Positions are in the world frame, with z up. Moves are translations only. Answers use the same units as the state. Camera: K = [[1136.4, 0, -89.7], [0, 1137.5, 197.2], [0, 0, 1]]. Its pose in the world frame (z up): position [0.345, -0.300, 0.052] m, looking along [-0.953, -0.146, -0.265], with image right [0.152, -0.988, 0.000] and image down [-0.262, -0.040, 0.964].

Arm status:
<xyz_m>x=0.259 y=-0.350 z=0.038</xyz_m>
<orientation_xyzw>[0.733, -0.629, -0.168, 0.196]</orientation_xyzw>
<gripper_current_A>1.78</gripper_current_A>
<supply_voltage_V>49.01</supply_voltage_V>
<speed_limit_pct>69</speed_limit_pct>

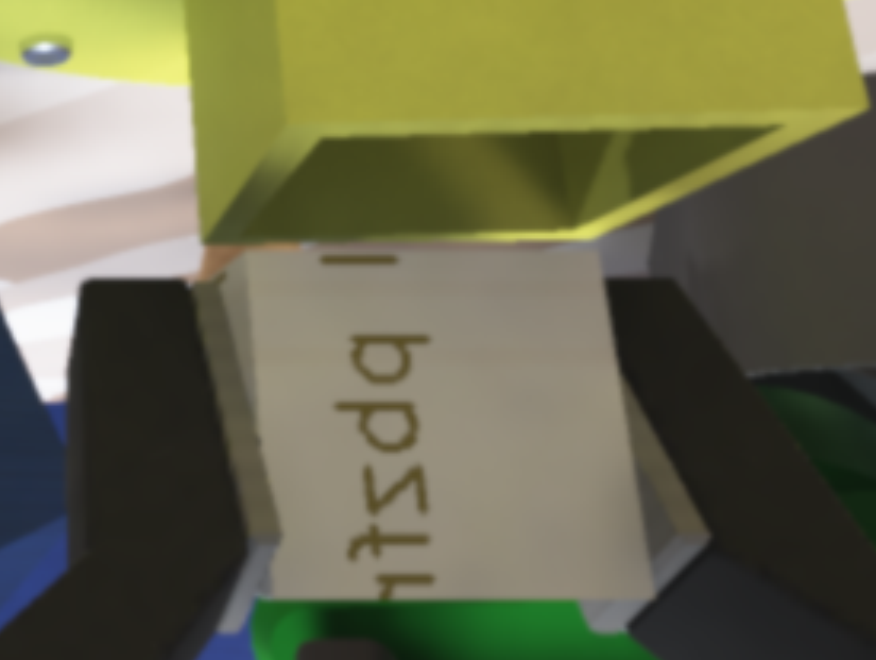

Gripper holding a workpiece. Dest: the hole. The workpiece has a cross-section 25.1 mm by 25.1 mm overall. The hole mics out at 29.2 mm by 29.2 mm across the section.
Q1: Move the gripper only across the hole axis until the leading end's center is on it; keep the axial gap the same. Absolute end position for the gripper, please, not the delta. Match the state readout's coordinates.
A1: x=0.267 y=-0.356 z=0.038
